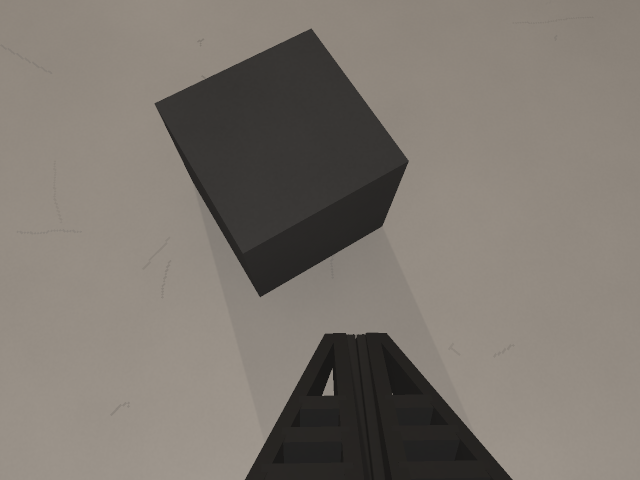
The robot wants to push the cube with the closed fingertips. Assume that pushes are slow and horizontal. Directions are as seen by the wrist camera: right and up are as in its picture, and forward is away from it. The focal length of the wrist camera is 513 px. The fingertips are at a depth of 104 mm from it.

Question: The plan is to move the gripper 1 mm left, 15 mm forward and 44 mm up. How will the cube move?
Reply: It slides, and turns counterclockwise by about 25° (seen from above).

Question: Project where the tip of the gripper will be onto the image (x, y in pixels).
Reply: (344, 140)

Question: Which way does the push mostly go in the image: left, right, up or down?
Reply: up
